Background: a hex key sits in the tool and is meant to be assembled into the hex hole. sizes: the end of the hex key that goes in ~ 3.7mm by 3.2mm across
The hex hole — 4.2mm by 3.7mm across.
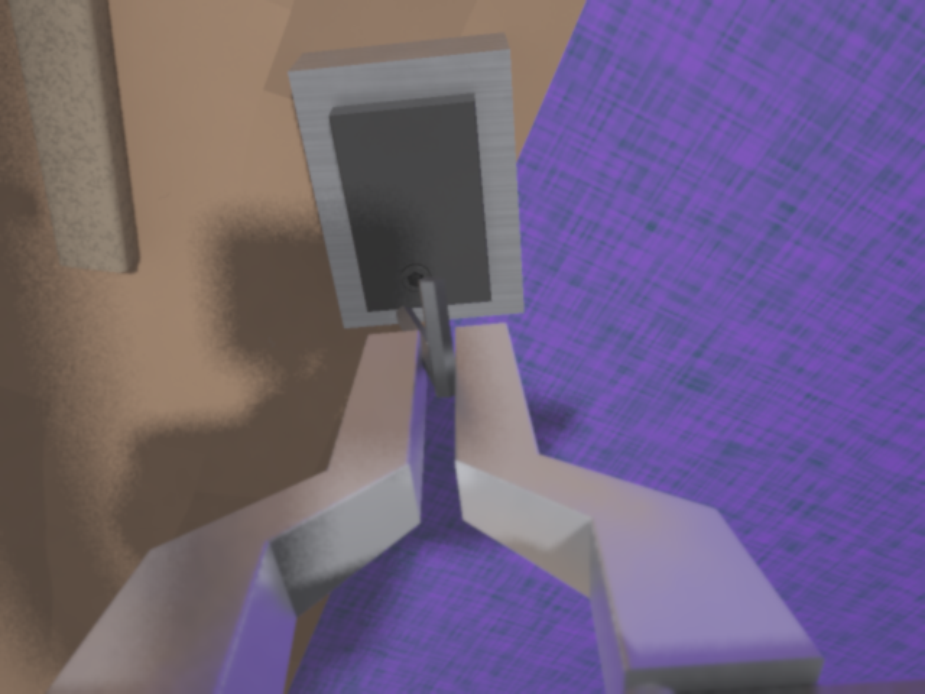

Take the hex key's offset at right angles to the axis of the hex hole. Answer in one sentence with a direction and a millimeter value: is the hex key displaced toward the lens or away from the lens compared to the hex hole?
It is displaced 9.0 mm toward the lens.

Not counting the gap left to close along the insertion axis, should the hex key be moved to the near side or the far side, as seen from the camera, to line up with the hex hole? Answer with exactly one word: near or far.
far

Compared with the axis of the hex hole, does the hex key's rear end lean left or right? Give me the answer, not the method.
right

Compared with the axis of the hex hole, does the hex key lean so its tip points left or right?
left

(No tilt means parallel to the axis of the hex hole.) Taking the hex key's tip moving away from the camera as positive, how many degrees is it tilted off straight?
19°
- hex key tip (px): [404, 314]
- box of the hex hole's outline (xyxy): [407, 272, 424, 287]
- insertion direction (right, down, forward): [-0.01, -0.56, 0.83]
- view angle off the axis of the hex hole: 29°
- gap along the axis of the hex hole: 31.0 mm
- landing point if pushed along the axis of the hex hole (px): [411, 244]
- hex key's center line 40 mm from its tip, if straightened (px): [388, 454]
